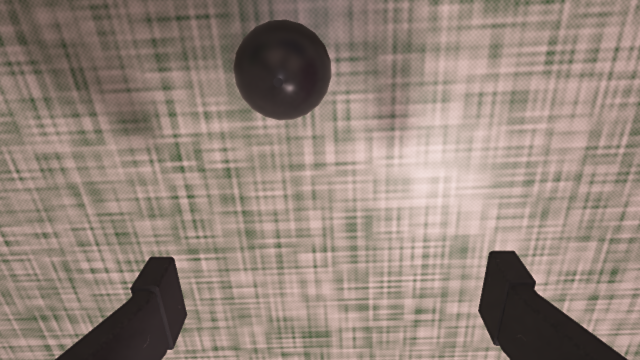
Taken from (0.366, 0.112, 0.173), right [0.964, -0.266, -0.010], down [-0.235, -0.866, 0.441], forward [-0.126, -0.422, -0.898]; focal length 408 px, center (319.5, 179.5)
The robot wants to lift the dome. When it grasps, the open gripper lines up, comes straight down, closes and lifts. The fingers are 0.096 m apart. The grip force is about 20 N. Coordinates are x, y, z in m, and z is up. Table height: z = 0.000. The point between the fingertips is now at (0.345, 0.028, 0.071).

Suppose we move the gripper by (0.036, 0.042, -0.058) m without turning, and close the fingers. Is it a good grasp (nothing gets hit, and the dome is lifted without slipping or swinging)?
No.

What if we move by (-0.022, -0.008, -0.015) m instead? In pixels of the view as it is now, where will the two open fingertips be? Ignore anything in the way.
(149, 288) and (409, 284)

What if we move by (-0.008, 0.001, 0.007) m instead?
(148, 304) and (463, 299)

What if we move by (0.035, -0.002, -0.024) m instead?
(293, 227) and (558, 222)

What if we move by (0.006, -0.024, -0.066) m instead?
(254, 230) and (452, 226)
